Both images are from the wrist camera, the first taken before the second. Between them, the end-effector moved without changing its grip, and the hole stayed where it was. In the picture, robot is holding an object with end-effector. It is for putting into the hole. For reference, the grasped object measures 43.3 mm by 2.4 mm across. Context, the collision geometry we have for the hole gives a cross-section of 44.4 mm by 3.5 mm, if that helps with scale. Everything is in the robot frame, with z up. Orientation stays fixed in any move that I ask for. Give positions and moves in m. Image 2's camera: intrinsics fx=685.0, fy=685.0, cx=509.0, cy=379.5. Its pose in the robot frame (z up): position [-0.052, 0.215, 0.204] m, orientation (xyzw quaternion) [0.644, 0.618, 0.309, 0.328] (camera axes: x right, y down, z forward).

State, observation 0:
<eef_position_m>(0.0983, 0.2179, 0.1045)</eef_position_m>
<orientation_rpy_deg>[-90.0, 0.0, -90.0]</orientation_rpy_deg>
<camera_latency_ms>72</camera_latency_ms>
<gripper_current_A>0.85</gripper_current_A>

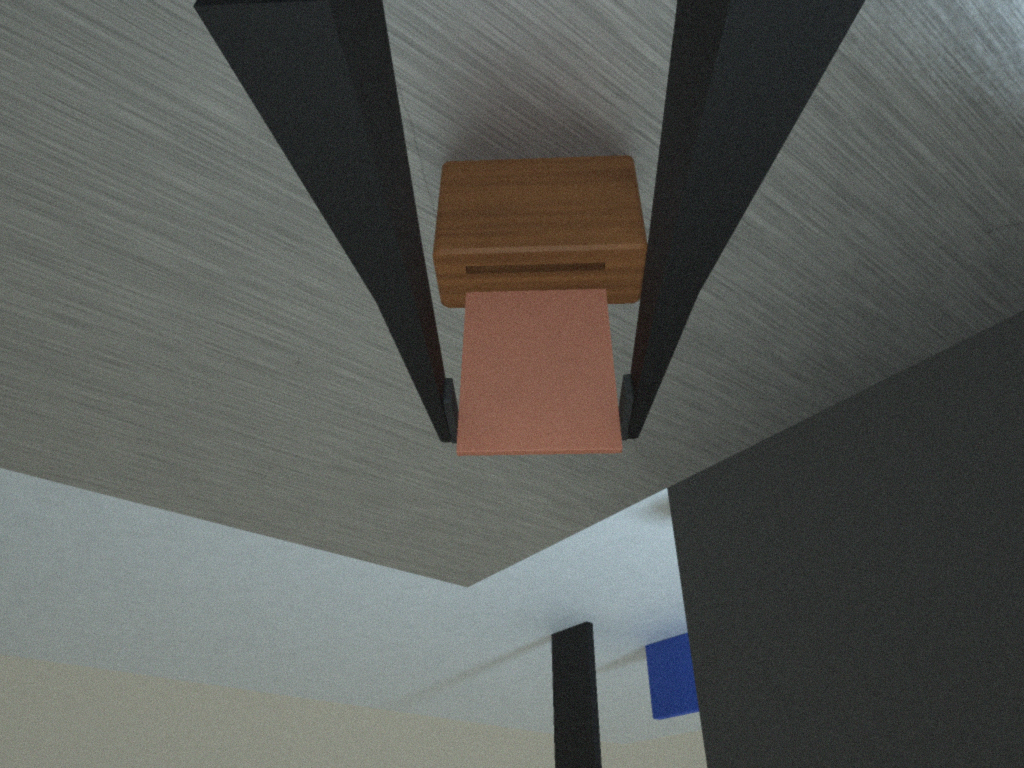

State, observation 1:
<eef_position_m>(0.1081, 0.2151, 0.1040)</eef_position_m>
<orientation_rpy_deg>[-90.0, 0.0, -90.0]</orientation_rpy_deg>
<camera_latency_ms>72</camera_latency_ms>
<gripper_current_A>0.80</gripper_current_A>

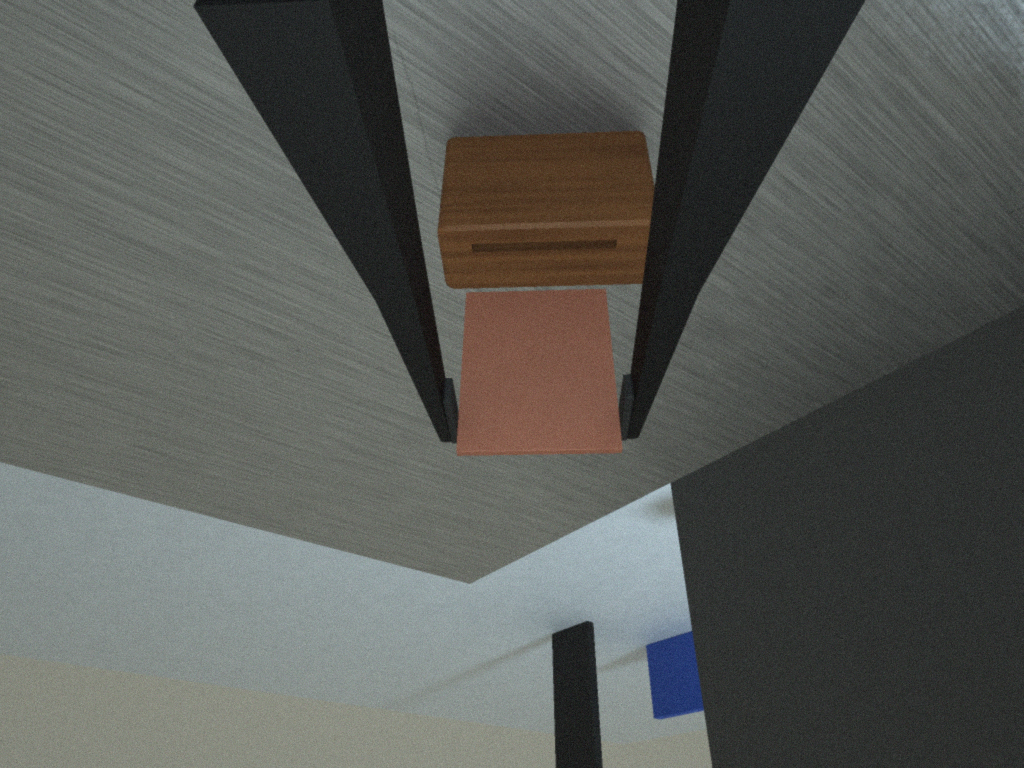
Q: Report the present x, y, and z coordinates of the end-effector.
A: (0.1081, 0.2151, 0.1040)
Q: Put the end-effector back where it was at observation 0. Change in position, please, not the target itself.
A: (-0.0098, 0.0028, 0.0005)
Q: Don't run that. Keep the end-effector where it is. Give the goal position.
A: (0.1081, 0.2151, 0.1040)
